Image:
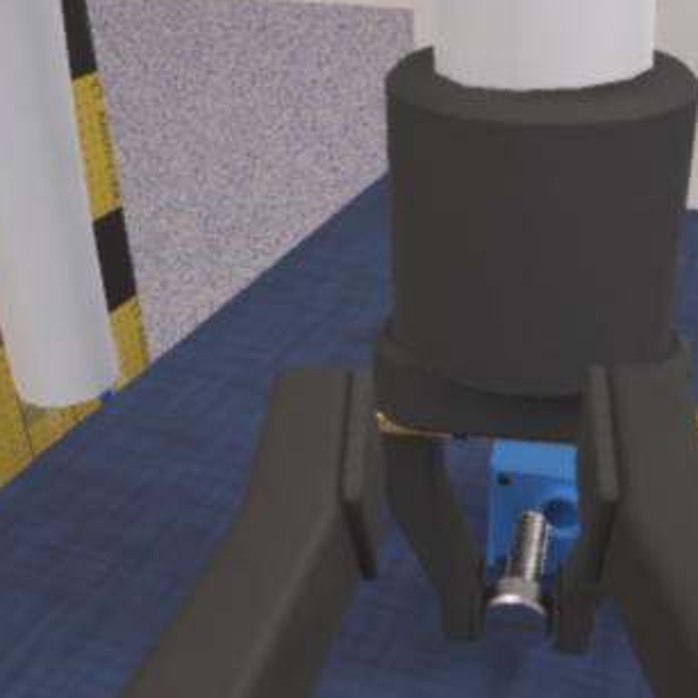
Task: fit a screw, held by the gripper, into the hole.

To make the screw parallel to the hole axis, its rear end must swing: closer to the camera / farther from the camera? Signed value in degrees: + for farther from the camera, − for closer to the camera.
-1

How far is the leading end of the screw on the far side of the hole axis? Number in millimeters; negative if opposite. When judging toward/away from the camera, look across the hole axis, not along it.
4.0

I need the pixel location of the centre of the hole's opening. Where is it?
x=560, y=518

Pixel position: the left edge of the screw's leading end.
x=516, y=520

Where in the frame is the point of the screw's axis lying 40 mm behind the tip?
x=518, y=604

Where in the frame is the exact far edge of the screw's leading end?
x=530, y=535

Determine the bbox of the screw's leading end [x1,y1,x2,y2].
[516, 510, 548, 535]

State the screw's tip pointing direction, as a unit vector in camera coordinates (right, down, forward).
[0.19, -0.49, 0.85]

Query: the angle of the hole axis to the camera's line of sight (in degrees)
40 degrees

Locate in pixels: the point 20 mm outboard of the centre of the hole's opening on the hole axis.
x=554, y=556

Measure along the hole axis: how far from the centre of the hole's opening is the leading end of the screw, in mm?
0.2 mm

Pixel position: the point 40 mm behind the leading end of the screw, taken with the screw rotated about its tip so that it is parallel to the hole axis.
x=518, y=603

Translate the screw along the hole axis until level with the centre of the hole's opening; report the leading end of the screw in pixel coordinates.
x=532, y=522
